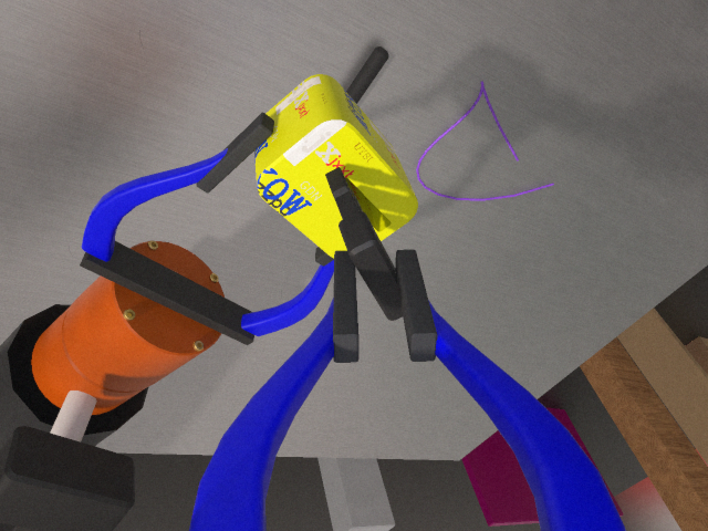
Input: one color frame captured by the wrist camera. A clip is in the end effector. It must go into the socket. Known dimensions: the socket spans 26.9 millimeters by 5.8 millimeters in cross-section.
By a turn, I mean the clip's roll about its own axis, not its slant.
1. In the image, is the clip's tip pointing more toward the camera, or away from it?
Away

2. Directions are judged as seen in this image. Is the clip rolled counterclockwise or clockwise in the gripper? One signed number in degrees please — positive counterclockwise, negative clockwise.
24

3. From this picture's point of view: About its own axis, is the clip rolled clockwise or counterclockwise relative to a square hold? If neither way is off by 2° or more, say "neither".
Counterclockwise
